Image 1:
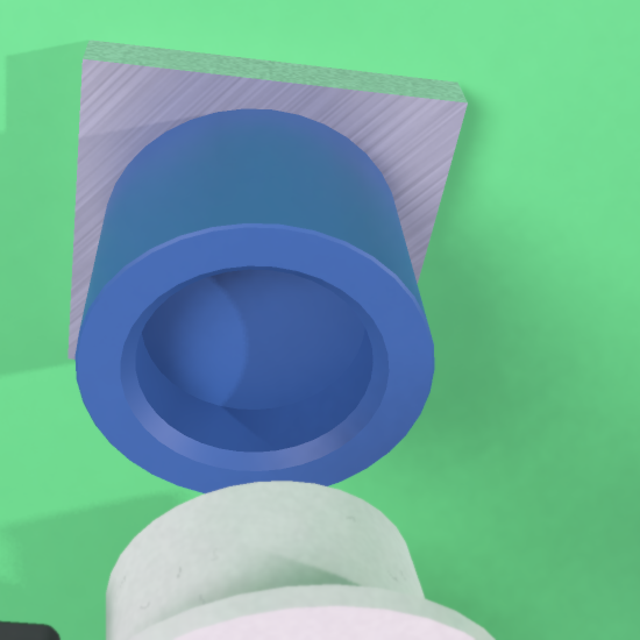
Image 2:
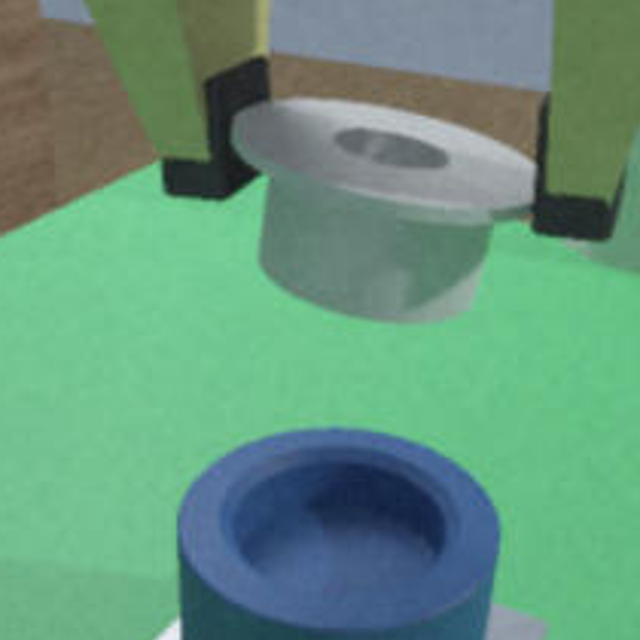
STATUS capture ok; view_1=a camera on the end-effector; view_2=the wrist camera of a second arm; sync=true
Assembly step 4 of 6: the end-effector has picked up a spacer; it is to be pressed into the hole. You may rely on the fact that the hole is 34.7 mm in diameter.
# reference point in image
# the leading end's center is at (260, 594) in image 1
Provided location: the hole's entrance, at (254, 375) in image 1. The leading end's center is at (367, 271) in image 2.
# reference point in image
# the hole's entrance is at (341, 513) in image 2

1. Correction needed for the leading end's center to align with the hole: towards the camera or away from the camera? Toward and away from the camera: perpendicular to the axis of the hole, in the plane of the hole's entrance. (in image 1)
away
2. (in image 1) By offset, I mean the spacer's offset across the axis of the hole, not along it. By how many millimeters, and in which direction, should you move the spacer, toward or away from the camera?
5.5 mm away from the camera
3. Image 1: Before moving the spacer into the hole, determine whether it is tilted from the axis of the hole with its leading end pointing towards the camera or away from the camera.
away
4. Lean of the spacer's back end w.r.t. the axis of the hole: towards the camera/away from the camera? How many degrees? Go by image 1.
2.0° towards
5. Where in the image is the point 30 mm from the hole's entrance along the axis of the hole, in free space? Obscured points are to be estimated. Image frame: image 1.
(258, 548)
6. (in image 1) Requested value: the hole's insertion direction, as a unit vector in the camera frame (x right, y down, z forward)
[0.02, -0.51, 0.86]
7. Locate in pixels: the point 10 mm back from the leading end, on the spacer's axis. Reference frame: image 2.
(380, 207)
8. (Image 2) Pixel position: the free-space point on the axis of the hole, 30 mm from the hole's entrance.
(351, 348)
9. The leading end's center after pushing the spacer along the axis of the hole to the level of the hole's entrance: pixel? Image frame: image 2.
(352, 494)
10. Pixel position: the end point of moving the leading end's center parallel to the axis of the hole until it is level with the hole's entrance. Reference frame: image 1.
(253, 346)
